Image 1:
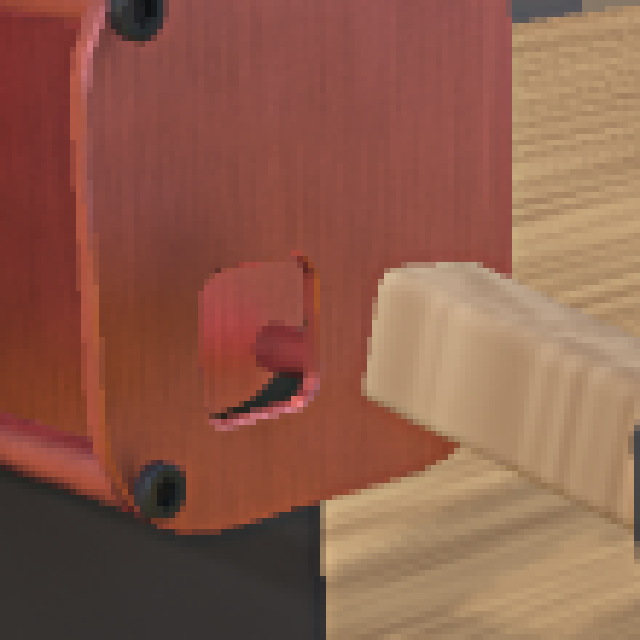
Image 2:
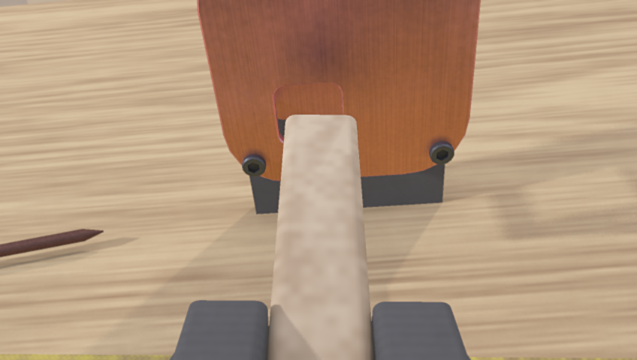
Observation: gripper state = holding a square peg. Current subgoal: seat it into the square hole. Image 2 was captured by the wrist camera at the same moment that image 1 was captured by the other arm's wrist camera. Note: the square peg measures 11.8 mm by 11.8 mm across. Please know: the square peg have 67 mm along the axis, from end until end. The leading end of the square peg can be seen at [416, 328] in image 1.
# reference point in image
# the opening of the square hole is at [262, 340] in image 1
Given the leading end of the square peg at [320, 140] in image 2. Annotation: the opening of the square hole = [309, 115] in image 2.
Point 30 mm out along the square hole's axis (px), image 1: [510, 408]
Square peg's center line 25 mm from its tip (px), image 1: [630, 430]
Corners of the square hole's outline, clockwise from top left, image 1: [200, 276], [316, 252], [320, 400], [207, 430]
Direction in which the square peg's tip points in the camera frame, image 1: [-0.75, -0.43, 0.50]
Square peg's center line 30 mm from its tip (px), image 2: [320, 285]
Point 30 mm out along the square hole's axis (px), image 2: [306, 206]
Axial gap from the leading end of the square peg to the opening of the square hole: 16.7 mm
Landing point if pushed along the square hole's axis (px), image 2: [320, 97]
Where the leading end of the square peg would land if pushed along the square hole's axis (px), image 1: [281, 293]

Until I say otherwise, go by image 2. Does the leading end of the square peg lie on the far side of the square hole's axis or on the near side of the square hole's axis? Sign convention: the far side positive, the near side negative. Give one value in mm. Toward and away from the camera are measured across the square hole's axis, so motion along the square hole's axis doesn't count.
-4.0

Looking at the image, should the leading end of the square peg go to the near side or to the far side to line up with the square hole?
Far side

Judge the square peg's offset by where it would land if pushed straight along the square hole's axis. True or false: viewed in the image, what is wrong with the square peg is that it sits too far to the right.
True

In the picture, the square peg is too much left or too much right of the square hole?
Too much right

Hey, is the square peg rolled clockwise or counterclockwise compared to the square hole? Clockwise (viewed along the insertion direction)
Clockwise

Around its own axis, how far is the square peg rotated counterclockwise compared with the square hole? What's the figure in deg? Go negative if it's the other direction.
-5.2

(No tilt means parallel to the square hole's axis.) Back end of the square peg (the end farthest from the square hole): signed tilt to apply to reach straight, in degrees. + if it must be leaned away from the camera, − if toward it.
-8.5°

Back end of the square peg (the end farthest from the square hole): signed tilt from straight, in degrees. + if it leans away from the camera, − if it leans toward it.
8.5°

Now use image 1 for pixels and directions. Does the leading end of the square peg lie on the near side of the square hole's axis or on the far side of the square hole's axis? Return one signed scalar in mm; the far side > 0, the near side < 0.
1.0
